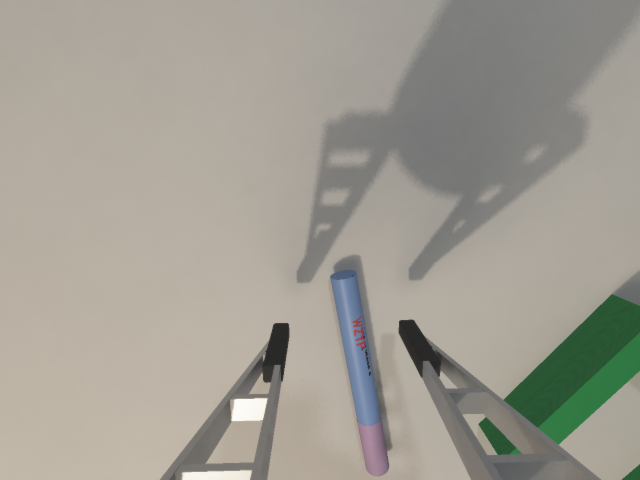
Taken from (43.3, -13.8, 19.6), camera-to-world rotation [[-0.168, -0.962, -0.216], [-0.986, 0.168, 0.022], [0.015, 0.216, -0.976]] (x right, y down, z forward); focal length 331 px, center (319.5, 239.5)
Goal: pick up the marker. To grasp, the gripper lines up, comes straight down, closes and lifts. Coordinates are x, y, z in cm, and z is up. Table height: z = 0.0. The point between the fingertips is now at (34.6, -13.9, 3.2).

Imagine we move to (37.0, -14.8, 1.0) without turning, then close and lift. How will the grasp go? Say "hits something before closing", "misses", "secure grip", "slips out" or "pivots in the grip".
slips out
